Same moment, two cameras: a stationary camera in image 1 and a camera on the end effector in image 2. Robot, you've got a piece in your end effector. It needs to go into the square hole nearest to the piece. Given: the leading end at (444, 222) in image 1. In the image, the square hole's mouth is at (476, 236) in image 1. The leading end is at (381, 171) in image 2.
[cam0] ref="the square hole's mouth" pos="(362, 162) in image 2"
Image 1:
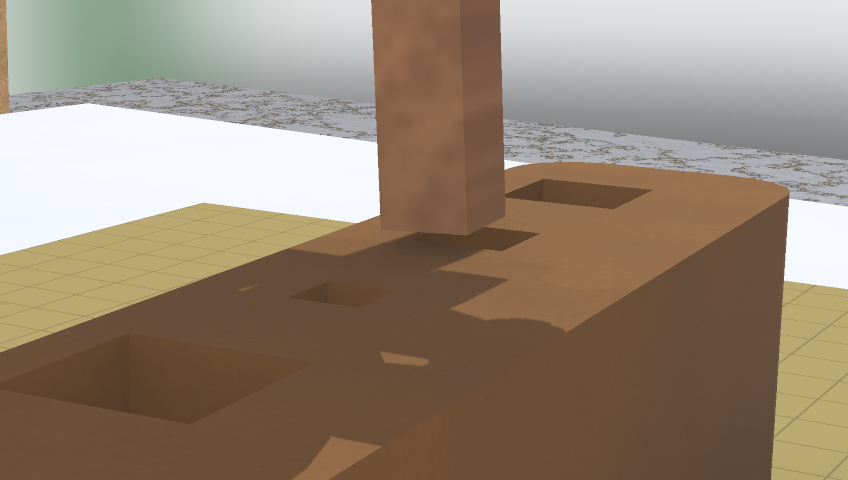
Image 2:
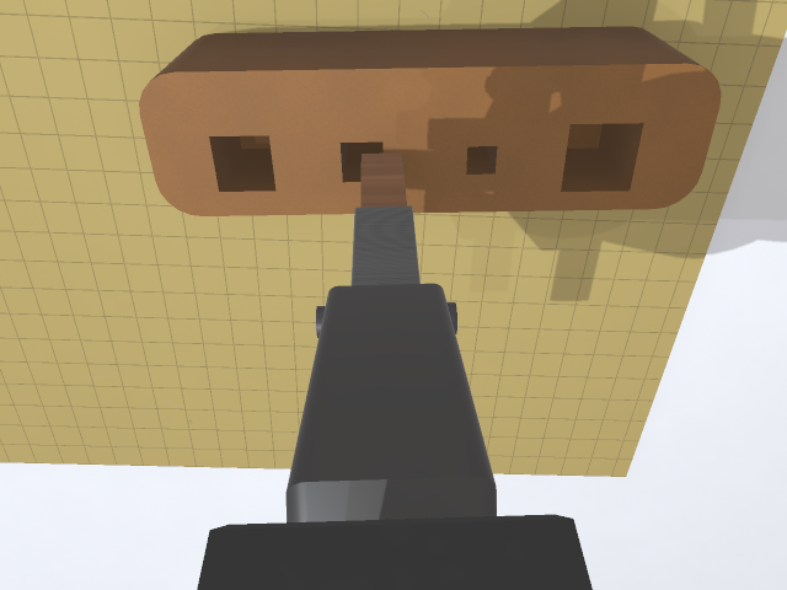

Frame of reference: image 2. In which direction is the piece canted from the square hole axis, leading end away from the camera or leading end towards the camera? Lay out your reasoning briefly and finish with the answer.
Leading end at (381, 171)
10 mm back along its center line: (382, 187)
If it were straight, that would be at (381, 186)
The difference has a component of 1.6 px away from the camera
At about 3.35 px/mm, that's 1.6 / 3.35 = 0.5 mm
Its tail end leans asin(0.5 / 10) = 3° that way, so its leading end points towards the camera
Answer: towards
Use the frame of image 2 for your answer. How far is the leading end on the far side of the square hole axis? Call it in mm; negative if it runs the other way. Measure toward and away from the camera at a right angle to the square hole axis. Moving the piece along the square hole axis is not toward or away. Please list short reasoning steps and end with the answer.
Image 2: leading end at (381, 171), square hole at (362, 162)
Image 1: leading end at (444, 222), square hole at (476, 236)
Let g be the gap along the axis, d the offset away from image 2's camera, and s the offset to the right in image 2
s ≈ 5.8 mm
In image 2 it looks 2.0 mm out along the axis: 0.38 g + 0.92 d - 0.04 s = 2.0
In image 1 it looks 1.6 mm out along the axis: 0.98 g + 0.1 d - 0.18 s = 1.6
Solving: g = 2.6 mm, d = 1.4 mm
Answer: 1.4
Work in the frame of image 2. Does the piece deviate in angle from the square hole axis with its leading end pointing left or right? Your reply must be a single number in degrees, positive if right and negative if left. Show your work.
Leading end at (381, 171)
10 mm back along its center line: (382, 187)
If it were straight, that would be at (381, 186)
The difference has a component of 1.2 px right
At about 3.62 px/mm, that's 1.2 / 3.62 = 0.3 mm
Its tail end leans asin(0.3 / 10) = 2° that way, so its leading end points left
Answer: -2
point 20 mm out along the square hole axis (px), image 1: (481, 76)
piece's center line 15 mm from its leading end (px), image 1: (439, 100)
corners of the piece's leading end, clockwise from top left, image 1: (380, 229), (422, 211), (505, 216), (467, 235)
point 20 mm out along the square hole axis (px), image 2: (359, 191)
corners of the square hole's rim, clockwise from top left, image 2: (340, 142), (382, 142), (383, 181), (342, 182)
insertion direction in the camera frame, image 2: [-0.01, -0.56, 0.83]
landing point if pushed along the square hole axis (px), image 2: (381, 168)
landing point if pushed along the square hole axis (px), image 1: (443, 243)
